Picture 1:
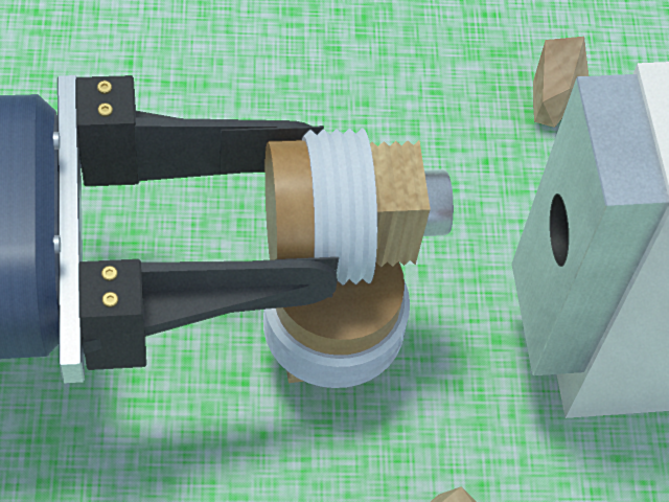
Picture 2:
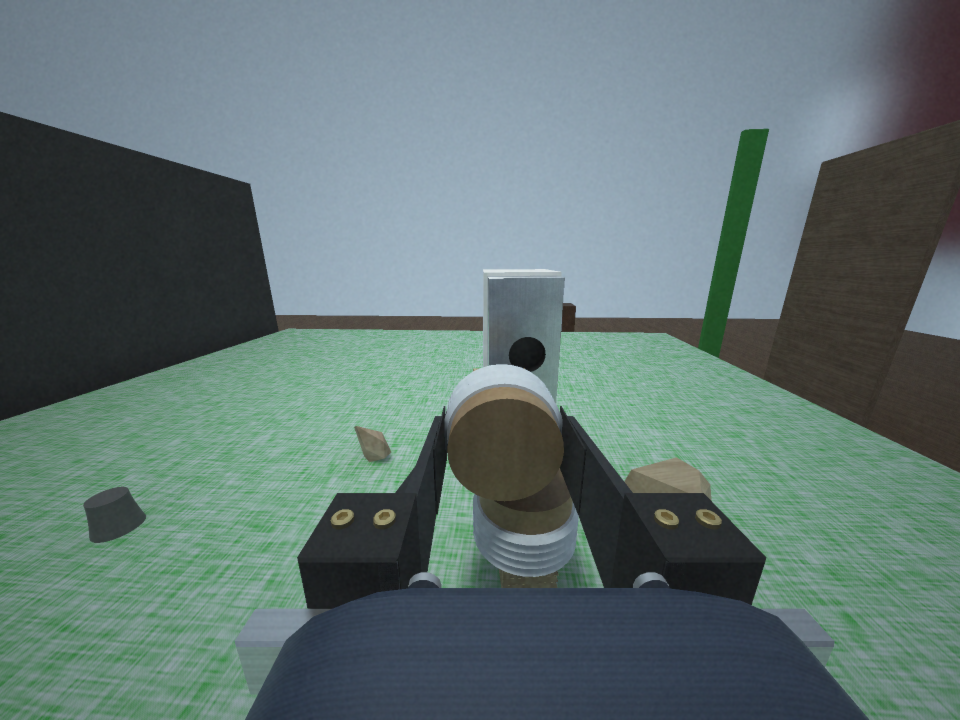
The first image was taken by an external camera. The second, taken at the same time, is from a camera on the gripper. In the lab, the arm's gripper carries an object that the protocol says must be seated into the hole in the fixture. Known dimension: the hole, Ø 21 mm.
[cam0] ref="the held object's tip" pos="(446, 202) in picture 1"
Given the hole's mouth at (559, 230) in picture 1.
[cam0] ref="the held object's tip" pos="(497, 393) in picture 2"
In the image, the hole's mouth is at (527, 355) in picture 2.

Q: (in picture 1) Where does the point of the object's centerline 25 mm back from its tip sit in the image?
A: (363, 206)
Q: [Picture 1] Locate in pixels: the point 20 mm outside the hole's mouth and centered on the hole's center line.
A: (489, 233)
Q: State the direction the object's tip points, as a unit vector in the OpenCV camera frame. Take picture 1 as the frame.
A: [0.99, -0.05, 0.11]
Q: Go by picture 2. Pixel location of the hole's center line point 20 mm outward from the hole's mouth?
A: (532, 366)
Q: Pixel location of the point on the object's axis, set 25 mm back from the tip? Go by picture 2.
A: (500, 416)
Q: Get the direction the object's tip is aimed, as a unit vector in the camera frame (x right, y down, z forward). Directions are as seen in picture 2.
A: [0.00, -0.28, 0.96]
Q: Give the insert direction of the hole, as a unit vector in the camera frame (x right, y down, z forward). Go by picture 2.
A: [0.00, -0.30, 0.95]
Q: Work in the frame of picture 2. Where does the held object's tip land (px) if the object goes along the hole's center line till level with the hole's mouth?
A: (494, 374)
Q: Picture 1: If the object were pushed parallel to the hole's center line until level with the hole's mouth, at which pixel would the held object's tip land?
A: (540, 197)
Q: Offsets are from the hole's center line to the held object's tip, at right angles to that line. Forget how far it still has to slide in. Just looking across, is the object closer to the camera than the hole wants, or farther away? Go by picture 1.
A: farther away
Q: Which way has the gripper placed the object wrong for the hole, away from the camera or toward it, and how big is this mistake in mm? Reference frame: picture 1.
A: Away from the camera, 19.2 mm.
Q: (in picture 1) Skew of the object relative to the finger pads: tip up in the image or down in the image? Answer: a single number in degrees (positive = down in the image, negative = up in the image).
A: 0.0
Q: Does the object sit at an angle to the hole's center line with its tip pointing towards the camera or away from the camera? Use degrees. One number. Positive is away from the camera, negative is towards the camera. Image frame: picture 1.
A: 0.6
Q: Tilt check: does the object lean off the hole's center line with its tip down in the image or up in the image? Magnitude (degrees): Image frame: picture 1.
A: down, 0.6 degrees
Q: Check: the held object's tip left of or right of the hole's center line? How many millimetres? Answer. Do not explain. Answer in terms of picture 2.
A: left, 20.8 mm
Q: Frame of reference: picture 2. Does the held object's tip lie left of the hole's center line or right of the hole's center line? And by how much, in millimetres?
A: left, 20.8 mm
